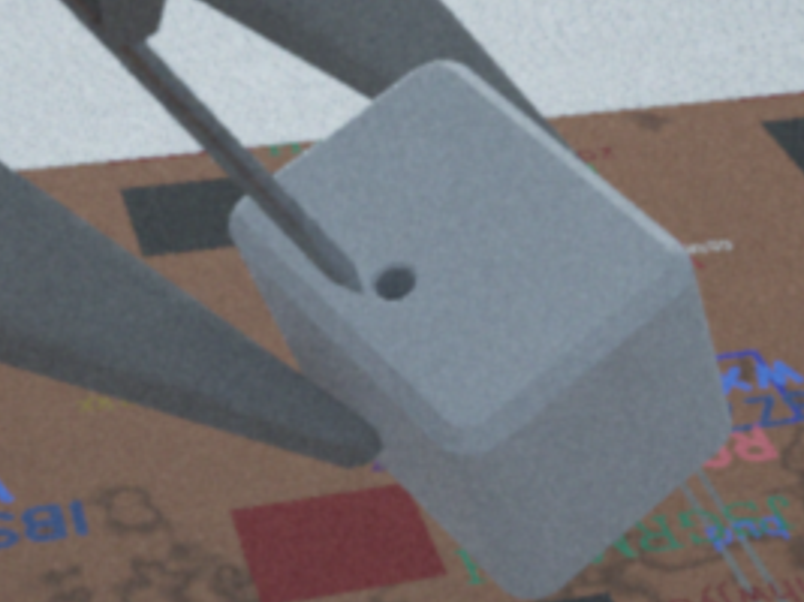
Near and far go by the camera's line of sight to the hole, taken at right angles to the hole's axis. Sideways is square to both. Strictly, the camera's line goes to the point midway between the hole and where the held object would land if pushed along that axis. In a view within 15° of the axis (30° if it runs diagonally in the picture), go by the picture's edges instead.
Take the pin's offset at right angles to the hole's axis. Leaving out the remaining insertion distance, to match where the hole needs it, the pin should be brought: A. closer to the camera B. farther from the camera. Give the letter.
B
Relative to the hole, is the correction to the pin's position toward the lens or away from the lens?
Away from the lens
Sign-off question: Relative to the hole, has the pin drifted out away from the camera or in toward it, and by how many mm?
In toward the camera, 4.4 mm
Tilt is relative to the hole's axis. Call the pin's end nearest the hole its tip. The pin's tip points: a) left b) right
b
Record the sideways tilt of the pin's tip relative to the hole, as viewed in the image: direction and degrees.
Right, 12°
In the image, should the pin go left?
No
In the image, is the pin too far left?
Yes
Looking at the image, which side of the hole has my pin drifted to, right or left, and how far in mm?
Left, 2.2 mm
